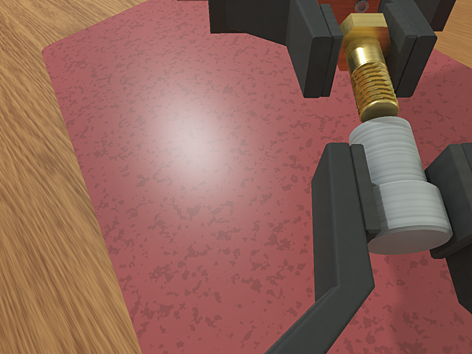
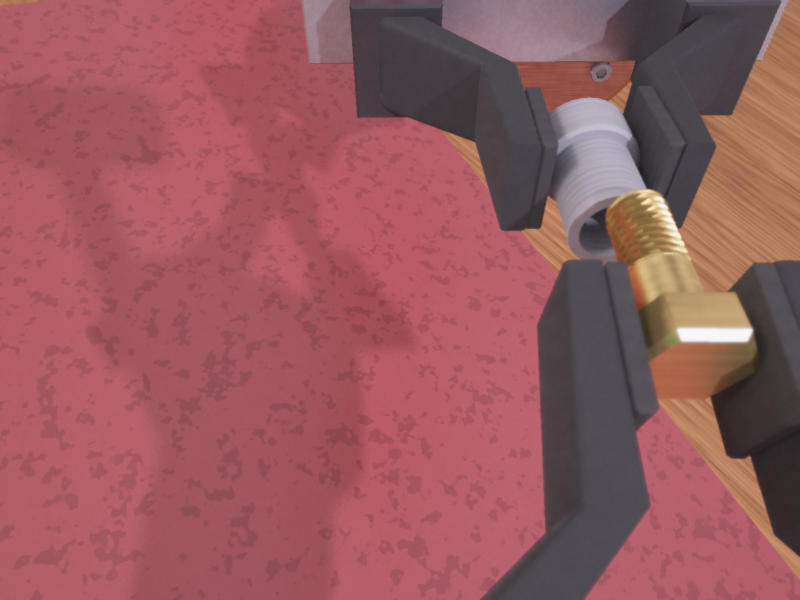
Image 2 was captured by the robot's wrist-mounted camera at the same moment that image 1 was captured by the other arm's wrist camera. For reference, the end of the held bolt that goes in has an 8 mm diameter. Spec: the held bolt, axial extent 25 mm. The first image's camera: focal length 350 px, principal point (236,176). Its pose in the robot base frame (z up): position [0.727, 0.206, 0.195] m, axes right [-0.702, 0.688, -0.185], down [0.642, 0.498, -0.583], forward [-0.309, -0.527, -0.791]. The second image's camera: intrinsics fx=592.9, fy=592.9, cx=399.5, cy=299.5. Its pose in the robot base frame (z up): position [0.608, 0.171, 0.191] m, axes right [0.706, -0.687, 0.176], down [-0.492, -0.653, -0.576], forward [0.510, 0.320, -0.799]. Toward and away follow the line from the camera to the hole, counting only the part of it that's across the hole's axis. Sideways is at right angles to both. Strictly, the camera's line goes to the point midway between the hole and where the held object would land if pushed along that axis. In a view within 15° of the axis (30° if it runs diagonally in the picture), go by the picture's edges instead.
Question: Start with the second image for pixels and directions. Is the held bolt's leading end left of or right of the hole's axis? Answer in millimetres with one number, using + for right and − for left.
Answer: +3.5
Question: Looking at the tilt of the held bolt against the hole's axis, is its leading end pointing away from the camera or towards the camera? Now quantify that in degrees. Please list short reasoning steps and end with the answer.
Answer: If it were straight, the held bolt would be seen about 43° from end-on
It's seen about 45° from end-on
Its tail end leans 45 - 43 = 2° away from the camera, so its leading end points towards the camera
=> towards, 2°
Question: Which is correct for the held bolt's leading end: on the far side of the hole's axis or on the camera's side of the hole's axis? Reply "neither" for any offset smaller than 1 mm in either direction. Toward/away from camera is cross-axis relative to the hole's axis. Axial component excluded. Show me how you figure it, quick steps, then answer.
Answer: The second image: leading end at (634,211), hole at (612,231)
The first image: leading end at (379,114), hole at (378,134)
Let g be the gap along the axis, d the offset away from the second image's camera, and s the offset to the right in the second image
s ≈ 3.5 mm
In the second image it looks -1.6 mm out along the axis: 0.69 g + 0.72 d - 0.02 s = -1.6
In the first image it looks 3.9 mm out along the axis: 0.84 g - 0.3 d + 0.45 s = 3.9
Solving: g = 1.5 mm, d = -3.6 mm
=> camera's side
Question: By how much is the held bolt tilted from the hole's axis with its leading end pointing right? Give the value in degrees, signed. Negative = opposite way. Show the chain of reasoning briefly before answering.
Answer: Leading end at (634,211)
20 mm back along its center line: (678,331)
If it were straight, that would be at (683,325)
The difference has a component of 6.4 px left
At about 9.93 px/mm, that's 6.4 / 9.93 = 0.6 mm
Its tail end leans asin(0.6 / 20) = 2° that way, so its leading end points right
=> +2
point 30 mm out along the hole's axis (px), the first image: (355,38)
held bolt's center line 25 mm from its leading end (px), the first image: (358,36)
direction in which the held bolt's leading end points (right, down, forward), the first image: [-0.01, 0.85, -0.52]
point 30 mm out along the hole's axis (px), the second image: (681,417)
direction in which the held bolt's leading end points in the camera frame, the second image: [0.02, -0.76, 0.65]
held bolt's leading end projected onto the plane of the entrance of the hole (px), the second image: (631,204)
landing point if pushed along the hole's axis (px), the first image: (380,120)
